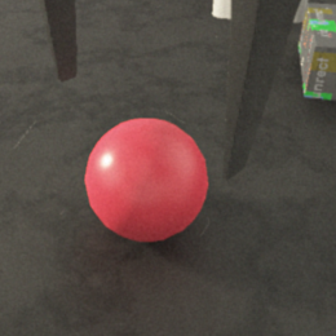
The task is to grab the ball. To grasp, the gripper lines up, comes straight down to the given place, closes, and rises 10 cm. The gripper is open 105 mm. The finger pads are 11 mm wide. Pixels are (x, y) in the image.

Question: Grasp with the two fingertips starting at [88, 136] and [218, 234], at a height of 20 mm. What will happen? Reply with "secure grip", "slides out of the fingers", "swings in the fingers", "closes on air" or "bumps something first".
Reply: secure grip
